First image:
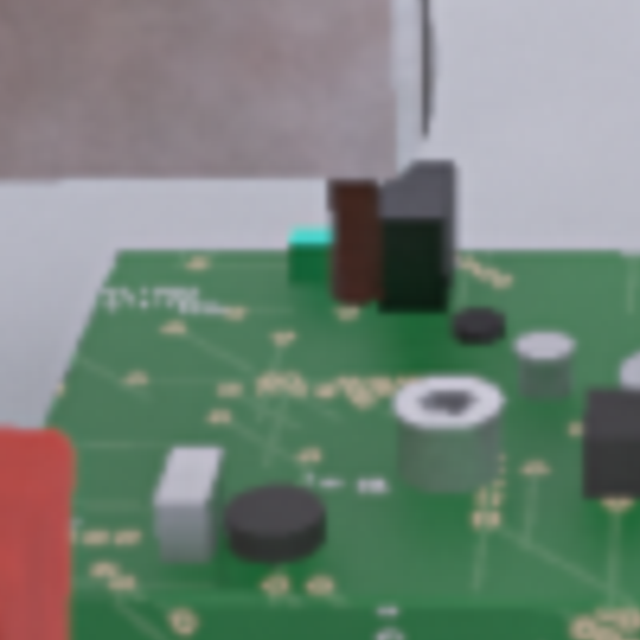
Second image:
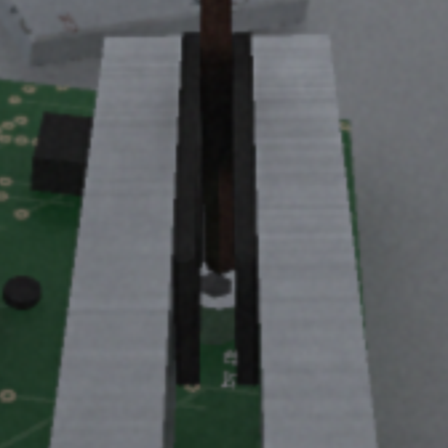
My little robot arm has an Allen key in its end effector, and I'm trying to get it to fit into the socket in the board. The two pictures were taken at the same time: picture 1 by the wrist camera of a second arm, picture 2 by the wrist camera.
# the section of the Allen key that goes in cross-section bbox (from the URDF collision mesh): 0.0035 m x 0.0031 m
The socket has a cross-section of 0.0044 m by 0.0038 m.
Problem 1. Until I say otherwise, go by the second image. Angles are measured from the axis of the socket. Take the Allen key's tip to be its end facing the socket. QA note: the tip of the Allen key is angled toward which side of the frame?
Right
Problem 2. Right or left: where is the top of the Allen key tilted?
left
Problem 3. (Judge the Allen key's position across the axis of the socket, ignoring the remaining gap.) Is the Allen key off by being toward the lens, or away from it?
Toward the lens, 6.0 mm.
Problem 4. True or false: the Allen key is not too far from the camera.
True
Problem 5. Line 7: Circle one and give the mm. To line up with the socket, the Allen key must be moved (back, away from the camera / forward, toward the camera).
Back, away from the camera, 6.0 mm
